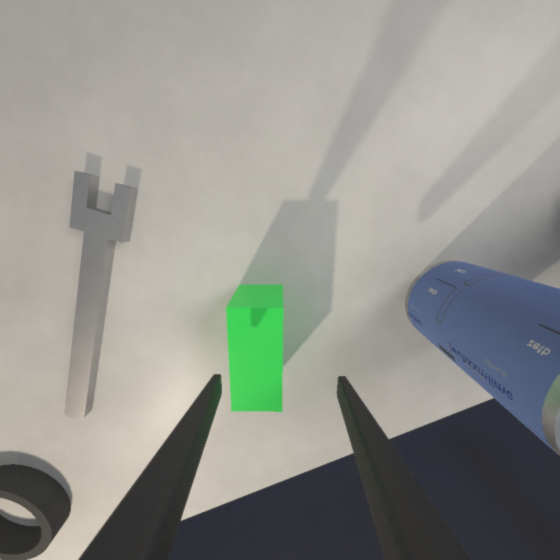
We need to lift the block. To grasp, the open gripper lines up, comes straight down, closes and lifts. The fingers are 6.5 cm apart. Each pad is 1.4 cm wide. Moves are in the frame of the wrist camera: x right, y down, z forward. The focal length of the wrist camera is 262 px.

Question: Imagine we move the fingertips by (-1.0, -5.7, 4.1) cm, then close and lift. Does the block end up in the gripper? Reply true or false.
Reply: false

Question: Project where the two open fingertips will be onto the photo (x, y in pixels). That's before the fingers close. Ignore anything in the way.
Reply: (220, 281) and (310, 282)
